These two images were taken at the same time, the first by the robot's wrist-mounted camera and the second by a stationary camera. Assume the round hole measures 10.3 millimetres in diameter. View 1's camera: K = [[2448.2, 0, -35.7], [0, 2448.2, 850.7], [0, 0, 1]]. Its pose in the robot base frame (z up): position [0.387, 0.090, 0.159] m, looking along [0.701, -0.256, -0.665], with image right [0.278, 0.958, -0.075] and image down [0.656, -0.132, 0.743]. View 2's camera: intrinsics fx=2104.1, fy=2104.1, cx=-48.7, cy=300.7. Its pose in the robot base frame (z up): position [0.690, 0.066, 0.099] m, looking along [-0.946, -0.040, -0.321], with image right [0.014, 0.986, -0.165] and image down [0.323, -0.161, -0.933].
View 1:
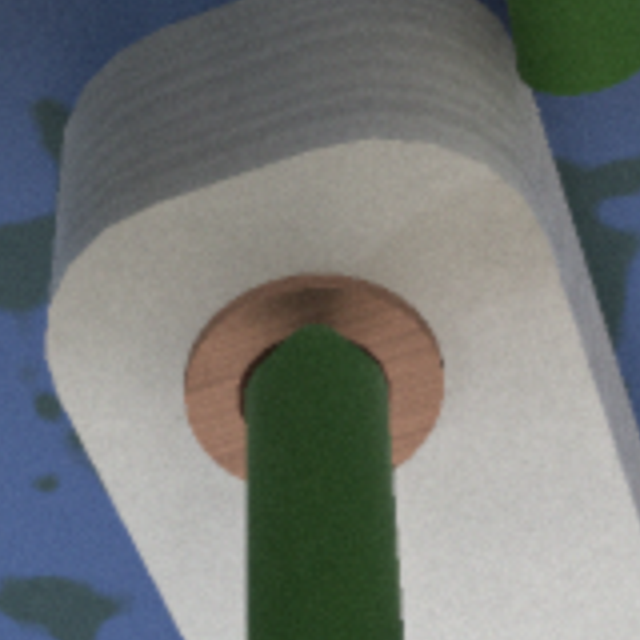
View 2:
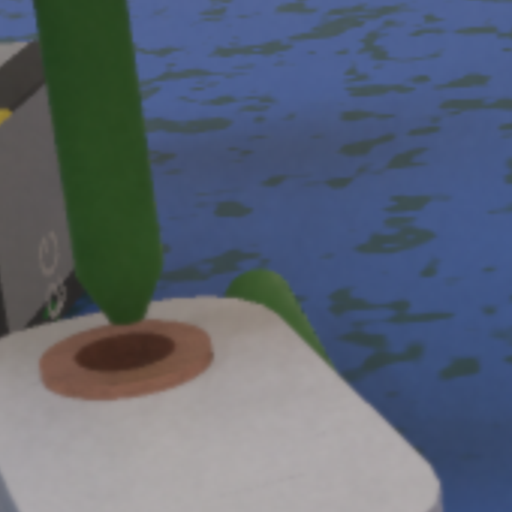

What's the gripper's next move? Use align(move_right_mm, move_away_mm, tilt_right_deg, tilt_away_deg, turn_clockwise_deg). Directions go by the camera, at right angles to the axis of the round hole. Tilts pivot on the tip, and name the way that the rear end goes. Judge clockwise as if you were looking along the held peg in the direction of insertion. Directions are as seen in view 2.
align(-0.8, -5.2, 0, 0, 0)
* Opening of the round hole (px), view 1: (313, 395)
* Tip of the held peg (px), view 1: (314, 346)
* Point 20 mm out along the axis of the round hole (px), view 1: (319, 593)
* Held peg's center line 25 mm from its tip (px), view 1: (323, 601)
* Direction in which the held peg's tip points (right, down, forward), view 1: [0.08, -0.74, 0.67]
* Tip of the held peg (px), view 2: (127, 318)
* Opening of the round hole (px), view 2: (124, 351)
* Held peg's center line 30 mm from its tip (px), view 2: (85, 35)
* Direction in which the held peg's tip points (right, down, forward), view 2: [0.17, 0.93, 0.32]
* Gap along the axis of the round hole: 1.6 mm
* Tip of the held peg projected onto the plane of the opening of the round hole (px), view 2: (129, 333)
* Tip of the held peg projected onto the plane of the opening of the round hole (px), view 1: (314, 332)
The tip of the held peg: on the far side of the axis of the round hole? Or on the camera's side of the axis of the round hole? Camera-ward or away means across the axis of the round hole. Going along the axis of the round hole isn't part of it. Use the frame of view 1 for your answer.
Camera's side
